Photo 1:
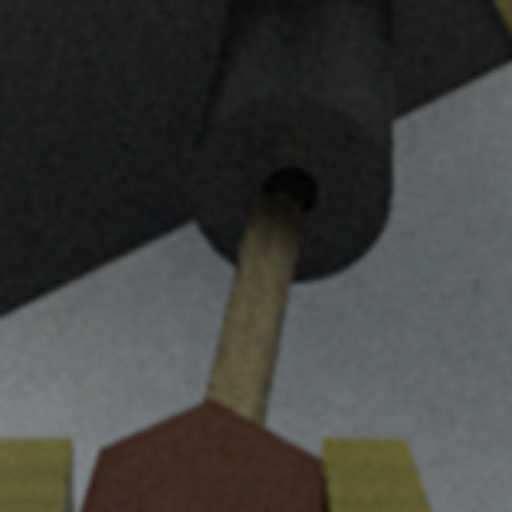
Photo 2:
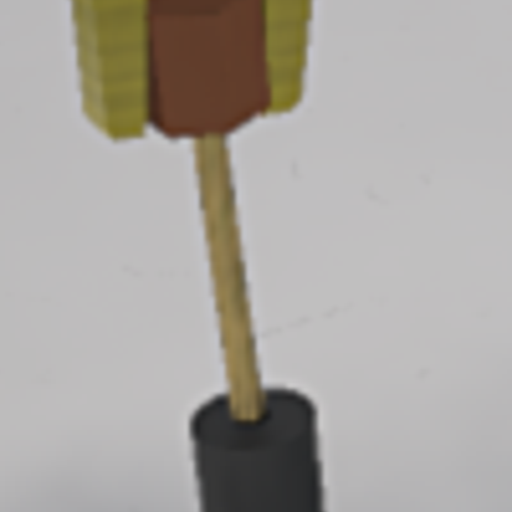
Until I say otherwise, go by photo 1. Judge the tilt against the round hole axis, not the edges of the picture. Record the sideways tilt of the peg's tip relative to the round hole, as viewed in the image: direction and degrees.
Right, 2°
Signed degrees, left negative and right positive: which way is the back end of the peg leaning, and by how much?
-2°
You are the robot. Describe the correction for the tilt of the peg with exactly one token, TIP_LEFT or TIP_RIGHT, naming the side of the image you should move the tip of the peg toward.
TIP_LEFT
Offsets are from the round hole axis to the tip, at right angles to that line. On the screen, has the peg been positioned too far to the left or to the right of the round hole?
It has been positioned too far to the left.
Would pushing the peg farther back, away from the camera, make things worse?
Yes
